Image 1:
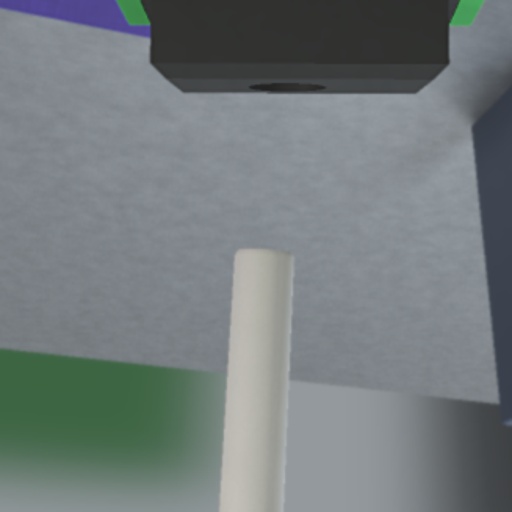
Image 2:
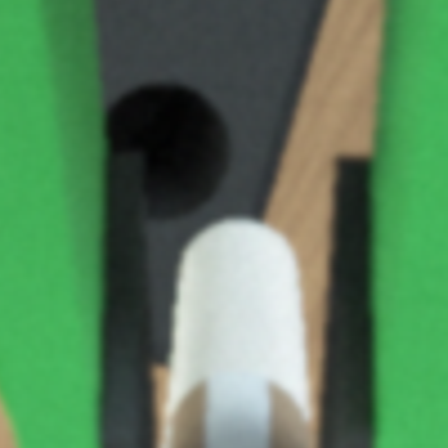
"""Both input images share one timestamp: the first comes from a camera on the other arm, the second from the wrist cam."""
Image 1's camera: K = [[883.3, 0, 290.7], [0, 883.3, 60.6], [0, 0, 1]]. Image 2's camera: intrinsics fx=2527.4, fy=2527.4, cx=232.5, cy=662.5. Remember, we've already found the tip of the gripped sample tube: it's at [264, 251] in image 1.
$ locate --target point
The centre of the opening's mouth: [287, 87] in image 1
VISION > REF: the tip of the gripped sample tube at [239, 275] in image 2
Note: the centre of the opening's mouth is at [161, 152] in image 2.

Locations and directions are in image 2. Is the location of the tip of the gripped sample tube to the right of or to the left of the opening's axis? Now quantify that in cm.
right, 0.31 cm
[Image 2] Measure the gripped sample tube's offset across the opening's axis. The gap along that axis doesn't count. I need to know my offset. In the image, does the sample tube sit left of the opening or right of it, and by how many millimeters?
Right of it, 3.1 mm
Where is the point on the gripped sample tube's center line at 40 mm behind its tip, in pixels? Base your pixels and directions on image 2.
[238, 422]
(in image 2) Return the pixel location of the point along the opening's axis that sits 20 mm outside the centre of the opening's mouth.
[190, 202]
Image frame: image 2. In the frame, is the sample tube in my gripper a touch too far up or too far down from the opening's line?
down
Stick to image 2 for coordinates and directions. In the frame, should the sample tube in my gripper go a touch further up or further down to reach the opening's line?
up
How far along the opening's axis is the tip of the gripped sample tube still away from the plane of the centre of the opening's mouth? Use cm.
2.70 cm
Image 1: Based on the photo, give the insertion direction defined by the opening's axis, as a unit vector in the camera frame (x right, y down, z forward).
[0.00, -0.99, 0.14]
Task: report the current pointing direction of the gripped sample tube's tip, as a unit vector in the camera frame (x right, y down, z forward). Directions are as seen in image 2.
[0.00, -0.40, 0.92]
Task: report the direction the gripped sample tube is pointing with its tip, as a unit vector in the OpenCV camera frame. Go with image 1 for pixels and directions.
[0.04, -0.96, 0.29]
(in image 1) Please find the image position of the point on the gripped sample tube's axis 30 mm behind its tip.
[254, 445]
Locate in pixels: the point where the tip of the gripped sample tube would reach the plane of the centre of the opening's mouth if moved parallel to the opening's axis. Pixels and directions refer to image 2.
[195, 201]
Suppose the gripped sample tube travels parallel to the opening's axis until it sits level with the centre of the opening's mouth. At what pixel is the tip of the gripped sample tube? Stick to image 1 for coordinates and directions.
[266, 90]
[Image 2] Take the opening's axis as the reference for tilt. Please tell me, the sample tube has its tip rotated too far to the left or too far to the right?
Too far to the right.
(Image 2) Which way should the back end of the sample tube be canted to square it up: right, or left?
It should be canted right.
